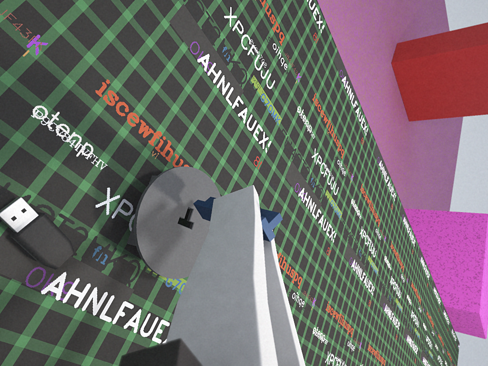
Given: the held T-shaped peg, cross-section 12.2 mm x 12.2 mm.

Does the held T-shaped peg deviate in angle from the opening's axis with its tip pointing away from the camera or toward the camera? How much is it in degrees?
away, 12 deg
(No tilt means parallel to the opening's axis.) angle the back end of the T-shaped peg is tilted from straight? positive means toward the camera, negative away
+12°
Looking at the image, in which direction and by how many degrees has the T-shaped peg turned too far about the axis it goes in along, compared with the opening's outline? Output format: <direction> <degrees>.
clockwise 30
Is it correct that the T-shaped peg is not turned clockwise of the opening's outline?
No
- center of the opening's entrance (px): [188, 217]
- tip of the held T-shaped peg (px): [205, 205]
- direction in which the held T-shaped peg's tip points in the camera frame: [-0.60, -0.09, 0.80]
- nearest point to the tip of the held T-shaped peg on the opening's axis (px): [202, 218]
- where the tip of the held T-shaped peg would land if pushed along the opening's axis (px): [190, 203]
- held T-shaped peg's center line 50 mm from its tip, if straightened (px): [270, 210]
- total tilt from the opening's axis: 14 deg
